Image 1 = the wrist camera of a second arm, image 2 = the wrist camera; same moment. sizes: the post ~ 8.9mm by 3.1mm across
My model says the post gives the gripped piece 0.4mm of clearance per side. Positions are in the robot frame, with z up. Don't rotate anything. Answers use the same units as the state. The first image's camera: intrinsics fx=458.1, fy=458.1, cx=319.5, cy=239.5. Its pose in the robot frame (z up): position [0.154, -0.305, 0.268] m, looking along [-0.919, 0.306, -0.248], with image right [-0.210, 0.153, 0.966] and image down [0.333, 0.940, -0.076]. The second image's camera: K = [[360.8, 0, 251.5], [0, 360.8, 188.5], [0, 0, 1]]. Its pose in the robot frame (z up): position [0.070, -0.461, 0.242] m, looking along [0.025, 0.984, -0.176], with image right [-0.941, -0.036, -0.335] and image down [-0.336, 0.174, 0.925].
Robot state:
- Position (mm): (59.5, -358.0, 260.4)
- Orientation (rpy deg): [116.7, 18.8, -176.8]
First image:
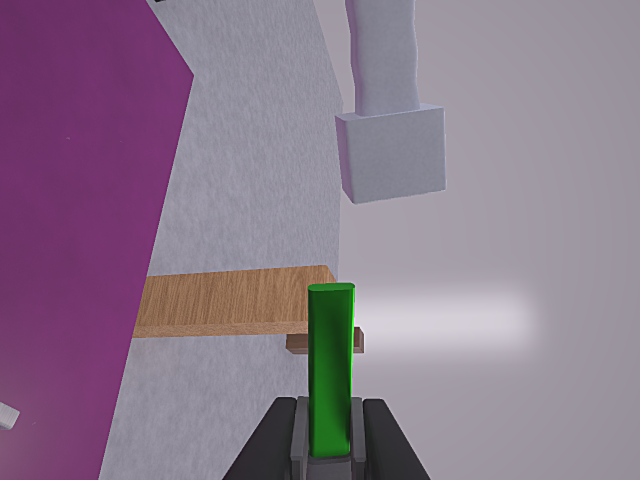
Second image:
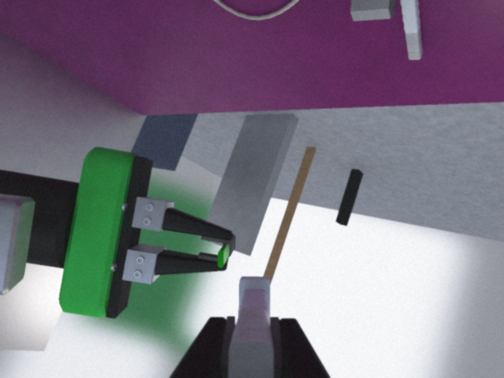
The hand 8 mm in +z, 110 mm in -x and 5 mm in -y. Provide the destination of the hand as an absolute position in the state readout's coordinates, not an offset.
(-50.5, -363.0, 268.4)

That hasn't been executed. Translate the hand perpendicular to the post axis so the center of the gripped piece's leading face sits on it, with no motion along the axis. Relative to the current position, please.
(22.0, -1.4, -8.8)
